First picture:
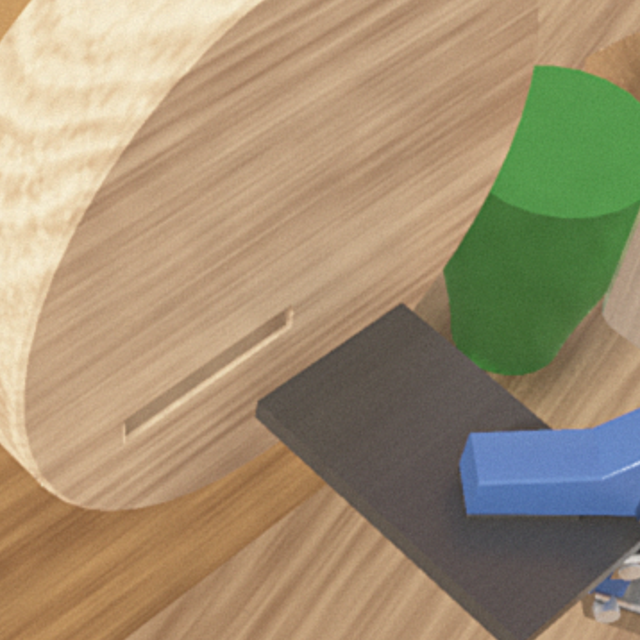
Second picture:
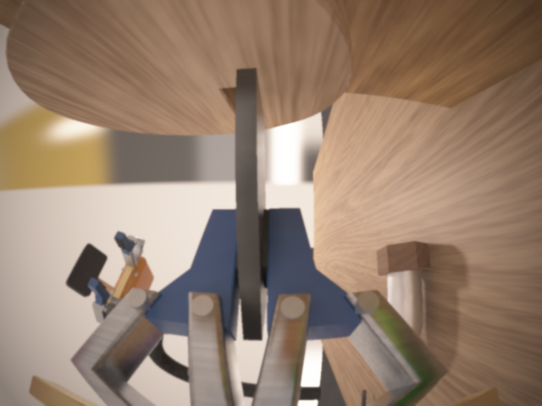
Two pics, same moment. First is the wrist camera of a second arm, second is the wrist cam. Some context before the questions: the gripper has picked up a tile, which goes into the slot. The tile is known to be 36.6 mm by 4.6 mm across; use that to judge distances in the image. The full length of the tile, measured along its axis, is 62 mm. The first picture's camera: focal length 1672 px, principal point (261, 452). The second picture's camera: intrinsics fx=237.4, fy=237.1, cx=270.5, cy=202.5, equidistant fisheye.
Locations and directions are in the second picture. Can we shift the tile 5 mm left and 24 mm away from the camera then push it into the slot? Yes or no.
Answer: No. Roll the tile 3° counterclockwise, as seen from its tail end. Then make that move, and slide it straight in.
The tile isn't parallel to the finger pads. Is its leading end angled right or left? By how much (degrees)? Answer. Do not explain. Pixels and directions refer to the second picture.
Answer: 0°
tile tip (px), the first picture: (329, 357)
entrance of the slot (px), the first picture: (210, 372)
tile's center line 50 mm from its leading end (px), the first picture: (536, 539)
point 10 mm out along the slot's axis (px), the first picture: (250, 407)
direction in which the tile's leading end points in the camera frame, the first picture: [-0.68, -0.63, 0.37]
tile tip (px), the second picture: (253, 99)
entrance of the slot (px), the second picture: (239, 108)
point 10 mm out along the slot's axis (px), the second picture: (238, 131)
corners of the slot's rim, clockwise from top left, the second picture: (220, 89), (236, 88), (252, 122), (241, 122)
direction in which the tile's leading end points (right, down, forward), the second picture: [-0.02, -1.00, -0.02]
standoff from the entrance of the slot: 6 mm
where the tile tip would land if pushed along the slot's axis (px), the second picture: (254, 80)
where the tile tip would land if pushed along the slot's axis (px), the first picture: (304, 336)
